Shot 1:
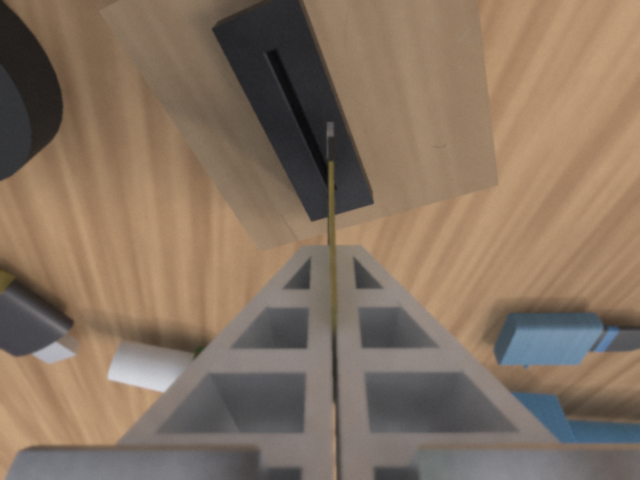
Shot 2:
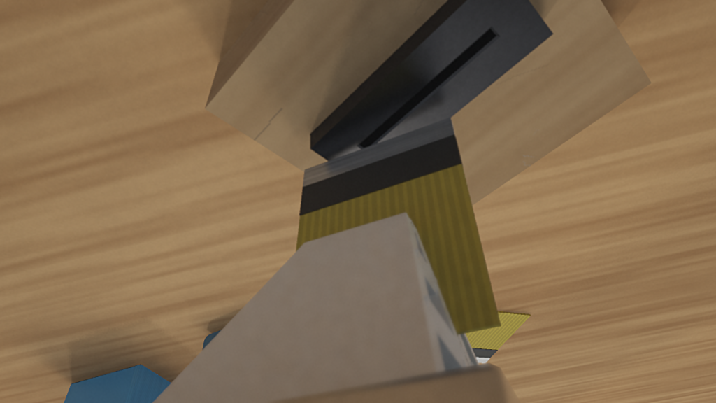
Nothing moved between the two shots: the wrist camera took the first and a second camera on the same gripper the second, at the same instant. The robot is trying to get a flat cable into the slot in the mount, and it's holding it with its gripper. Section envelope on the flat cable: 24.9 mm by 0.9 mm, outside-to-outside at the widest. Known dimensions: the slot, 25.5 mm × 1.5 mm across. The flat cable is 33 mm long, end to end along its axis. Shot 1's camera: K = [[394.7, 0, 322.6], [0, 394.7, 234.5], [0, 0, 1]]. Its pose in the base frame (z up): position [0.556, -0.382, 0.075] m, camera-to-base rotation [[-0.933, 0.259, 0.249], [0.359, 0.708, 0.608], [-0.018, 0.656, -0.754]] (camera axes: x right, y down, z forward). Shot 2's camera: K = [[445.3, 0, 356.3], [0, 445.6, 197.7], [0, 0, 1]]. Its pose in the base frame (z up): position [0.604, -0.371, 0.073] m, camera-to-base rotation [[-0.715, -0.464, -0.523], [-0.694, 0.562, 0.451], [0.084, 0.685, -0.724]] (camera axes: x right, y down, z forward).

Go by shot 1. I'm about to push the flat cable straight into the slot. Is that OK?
No. Swing the flat cable's back end 6° toward the viewer, pivoting on its leading end. Twist it 20° anticlockwise, as seen from its back end. Shift the flat cable 5 mm to the left and 10 mm toward the viewer. Then push it straight in.

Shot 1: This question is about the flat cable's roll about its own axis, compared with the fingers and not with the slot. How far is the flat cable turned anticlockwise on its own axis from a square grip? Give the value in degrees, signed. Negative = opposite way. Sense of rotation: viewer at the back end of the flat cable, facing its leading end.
0
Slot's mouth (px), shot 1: (304, 129)
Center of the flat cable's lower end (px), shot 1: (330, 185)
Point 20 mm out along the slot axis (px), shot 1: (296, 202)
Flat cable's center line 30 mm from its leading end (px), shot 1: (332, 341)
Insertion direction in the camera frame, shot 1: [0.02, -0.66, 0.75]
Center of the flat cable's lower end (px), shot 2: (374, 146)
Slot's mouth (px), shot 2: (422, 95)
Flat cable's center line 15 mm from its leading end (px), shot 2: (377, 219)
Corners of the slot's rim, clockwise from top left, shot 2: (359, 145), (491, 29), (497, 36), (366, 150)
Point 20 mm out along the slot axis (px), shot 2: (455, 185)
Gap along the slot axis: 1 mm
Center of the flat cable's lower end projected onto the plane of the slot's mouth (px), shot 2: (373, 141)
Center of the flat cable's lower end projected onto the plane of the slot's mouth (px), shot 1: (330, 180)
